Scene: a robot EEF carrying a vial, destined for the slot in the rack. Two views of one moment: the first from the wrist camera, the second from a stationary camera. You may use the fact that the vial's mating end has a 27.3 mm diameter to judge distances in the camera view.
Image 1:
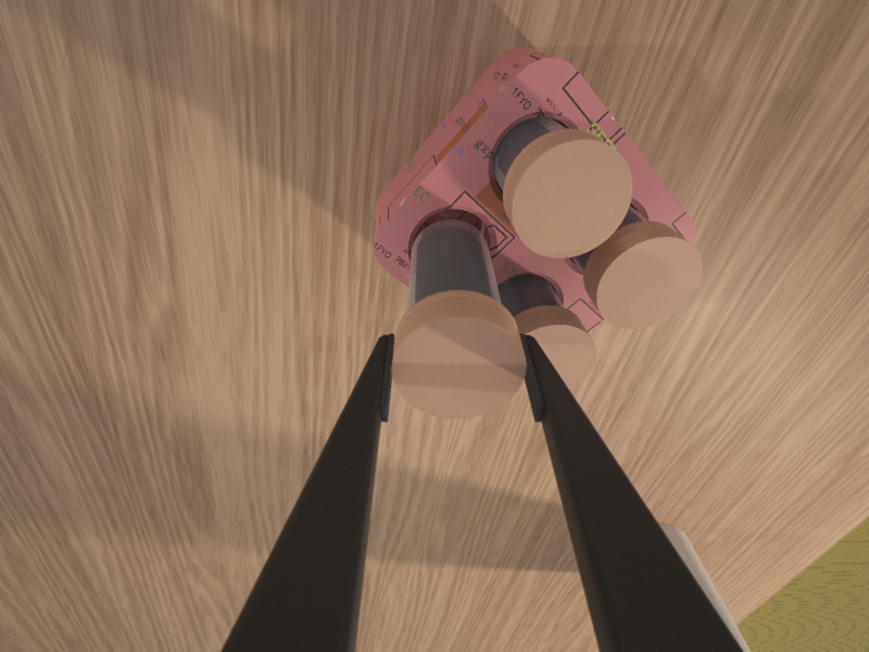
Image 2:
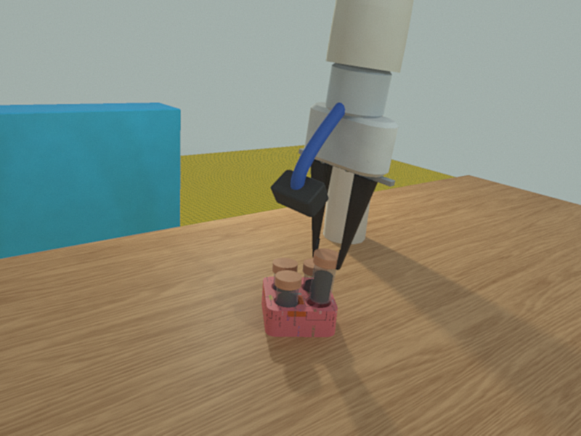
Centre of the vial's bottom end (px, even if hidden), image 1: (450, 254)
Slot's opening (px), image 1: (452, 249)
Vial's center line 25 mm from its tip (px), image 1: (452, 291)
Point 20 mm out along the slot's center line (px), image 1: (460, 276)
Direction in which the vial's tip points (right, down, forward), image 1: [-0.01, -0.59, 0.81]
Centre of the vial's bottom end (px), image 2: (319, 298)
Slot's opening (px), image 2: (318, 301)
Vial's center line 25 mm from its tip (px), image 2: (322, 281)
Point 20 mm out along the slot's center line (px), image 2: (319, 287)
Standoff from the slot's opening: 5 mm
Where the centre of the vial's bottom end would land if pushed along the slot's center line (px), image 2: (319, 302)
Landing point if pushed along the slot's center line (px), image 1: (448, 248)
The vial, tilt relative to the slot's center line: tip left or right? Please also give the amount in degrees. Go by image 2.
Left, 4°
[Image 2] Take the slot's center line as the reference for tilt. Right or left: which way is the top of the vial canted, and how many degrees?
Right, 4 degrees
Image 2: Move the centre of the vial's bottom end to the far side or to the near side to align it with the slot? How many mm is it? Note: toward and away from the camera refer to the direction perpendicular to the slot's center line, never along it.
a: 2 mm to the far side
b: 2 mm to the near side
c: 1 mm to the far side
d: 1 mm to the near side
c
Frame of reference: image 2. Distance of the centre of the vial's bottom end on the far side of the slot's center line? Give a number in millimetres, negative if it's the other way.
-1
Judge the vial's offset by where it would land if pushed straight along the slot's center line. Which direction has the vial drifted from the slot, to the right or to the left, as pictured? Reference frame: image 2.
It has drifted to the right.
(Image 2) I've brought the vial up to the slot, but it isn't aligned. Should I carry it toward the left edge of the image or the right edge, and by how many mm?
The left edge, 1 mm
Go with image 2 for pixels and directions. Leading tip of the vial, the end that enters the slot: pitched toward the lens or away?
Away
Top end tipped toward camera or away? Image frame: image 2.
toward
